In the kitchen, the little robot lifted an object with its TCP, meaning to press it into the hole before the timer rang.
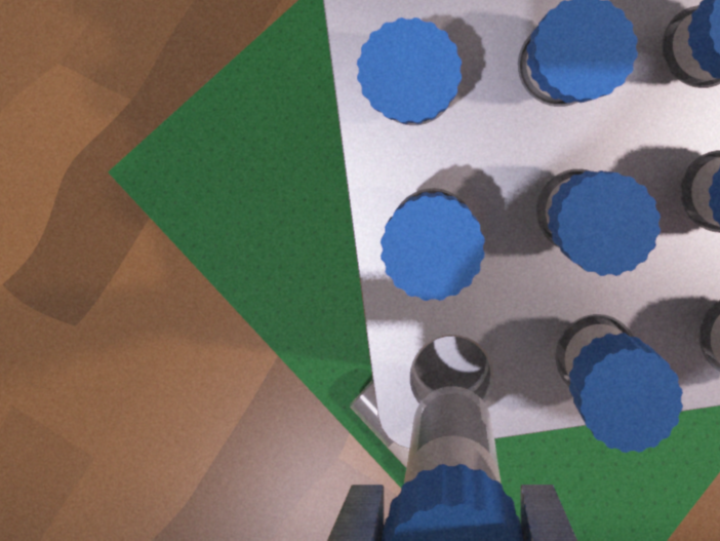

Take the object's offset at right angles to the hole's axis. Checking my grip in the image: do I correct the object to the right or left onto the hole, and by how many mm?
Right, 1 mm

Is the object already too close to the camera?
No

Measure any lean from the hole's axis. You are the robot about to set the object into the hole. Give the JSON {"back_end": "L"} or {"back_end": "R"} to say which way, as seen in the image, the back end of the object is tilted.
{"back_end": "L"}
